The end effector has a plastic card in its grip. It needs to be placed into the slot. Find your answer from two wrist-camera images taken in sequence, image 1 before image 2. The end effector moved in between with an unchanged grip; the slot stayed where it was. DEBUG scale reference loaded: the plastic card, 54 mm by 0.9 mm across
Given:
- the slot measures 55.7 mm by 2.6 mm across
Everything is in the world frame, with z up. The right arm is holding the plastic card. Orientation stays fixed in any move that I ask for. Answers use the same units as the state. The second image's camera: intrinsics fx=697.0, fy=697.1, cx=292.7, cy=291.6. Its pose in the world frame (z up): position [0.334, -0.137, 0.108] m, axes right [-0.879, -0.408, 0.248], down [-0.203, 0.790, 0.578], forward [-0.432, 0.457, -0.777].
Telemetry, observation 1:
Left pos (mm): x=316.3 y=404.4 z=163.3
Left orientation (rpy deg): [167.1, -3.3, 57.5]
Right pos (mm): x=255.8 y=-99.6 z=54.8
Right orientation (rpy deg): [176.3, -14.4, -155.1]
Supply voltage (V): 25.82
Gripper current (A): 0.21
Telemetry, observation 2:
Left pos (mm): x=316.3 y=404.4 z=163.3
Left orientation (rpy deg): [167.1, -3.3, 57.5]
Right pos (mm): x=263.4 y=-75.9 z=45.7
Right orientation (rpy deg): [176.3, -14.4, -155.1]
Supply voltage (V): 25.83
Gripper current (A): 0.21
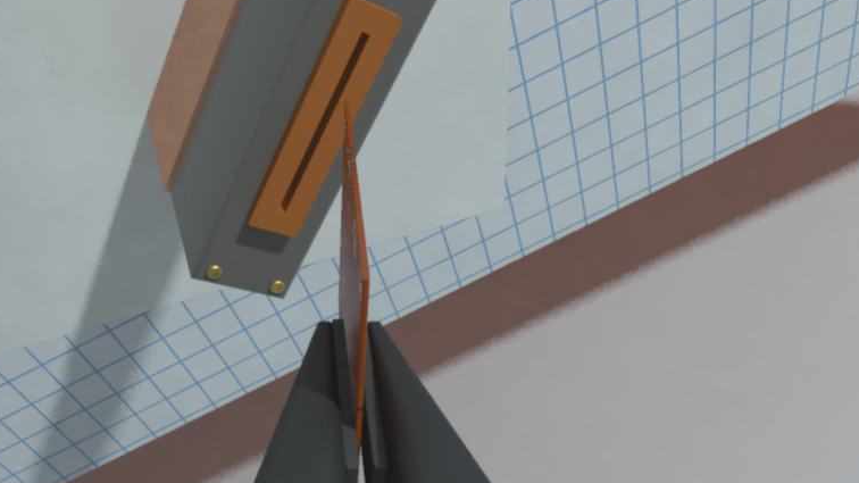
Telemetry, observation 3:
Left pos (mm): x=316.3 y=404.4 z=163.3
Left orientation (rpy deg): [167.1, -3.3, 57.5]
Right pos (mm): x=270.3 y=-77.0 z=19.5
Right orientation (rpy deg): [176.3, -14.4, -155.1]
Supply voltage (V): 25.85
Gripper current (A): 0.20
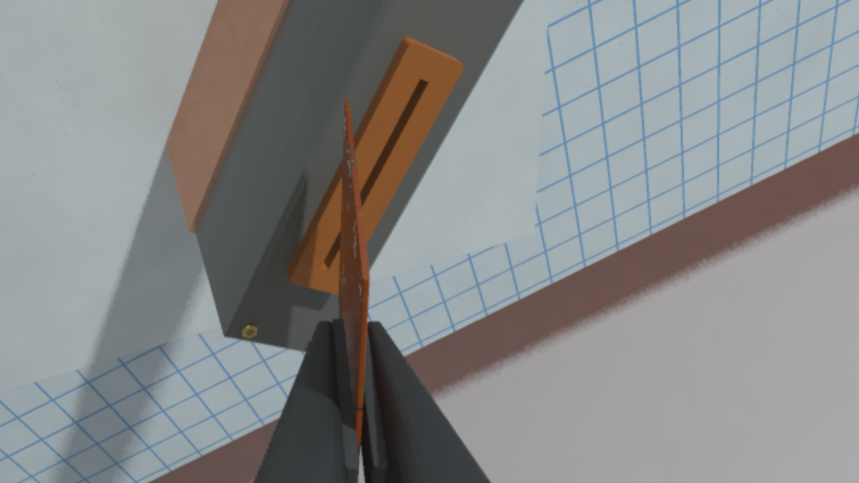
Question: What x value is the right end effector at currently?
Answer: 270.3 mm
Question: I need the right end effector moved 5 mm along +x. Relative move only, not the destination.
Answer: x=5.0 y=0.0 z=0.0
